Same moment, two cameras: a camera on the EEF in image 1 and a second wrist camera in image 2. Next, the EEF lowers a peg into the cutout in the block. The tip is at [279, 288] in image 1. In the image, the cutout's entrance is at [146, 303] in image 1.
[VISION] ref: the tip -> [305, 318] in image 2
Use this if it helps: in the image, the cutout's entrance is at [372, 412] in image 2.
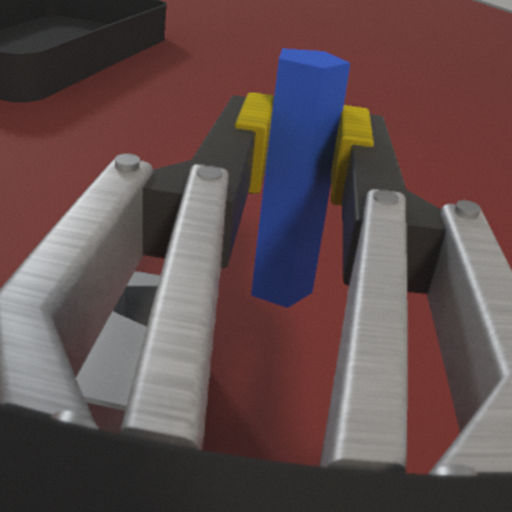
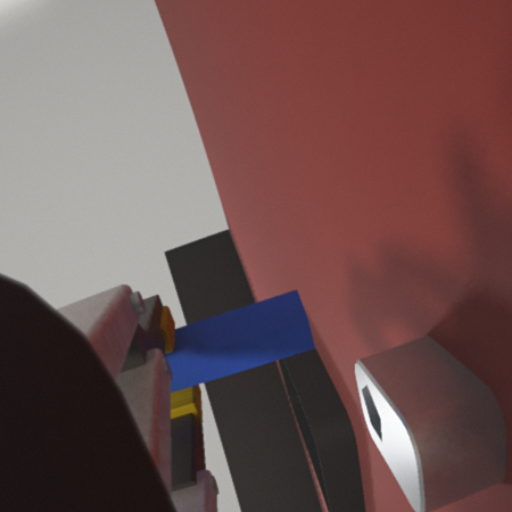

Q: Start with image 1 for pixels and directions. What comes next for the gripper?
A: Swing the peg's back end 3° toward the viewer, pivoting on its tip. Move the peg 38.0 mm to the left and 5.5 mm away from the viewer. Then guide it straight in.
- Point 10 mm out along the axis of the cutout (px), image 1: [146, 277]
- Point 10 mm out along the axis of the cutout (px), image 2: [344, 422]
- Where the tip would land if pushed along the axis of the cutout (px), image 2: [348, 303]
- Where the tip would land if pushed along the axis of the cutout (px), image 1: [274, 324]
